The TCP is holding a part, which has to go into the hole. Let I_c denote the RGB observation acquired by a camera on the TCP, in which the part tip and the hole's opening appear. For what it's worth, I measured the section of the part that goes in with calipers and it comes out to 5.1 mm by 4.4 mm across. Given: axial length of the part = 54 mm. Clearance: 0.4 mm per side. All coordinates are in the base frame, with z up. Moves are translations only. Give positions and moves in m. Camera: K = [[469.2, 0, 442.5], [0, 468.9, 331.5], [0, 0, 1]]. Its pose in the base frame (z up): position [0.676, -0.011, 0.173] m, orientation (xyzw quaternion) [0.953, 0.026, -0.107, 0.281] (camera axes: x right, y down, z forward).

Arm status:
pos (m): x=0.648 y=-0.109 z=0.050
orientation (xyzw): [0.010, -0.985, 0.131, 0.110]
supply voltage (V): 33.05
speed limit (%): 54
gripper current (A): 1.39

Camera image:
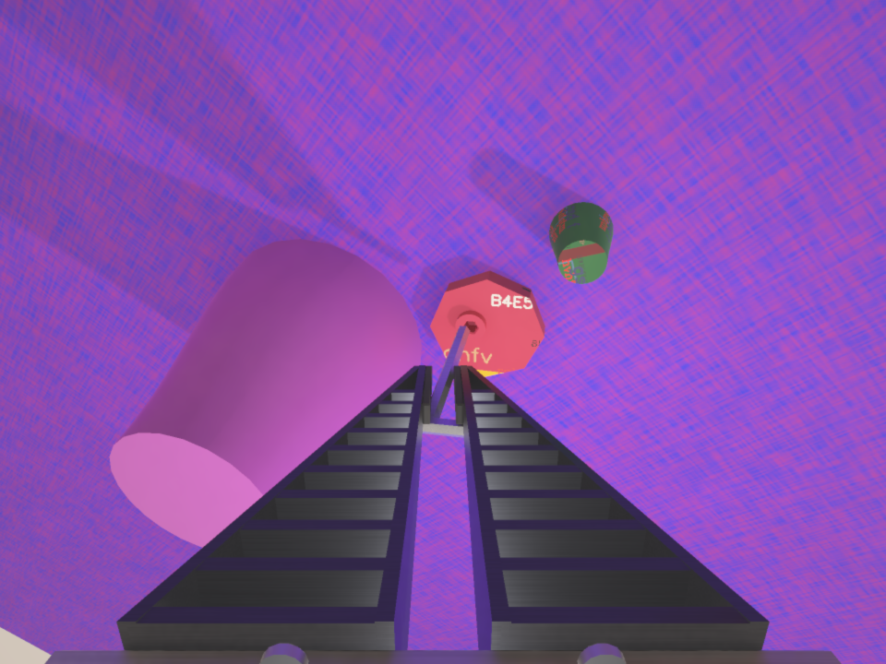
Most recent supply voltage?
33.05 V
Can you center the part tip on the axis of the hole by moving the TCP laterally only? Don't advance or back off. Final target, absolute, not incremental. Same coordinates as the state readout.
x=0.649 y=-0.115 z=0.050
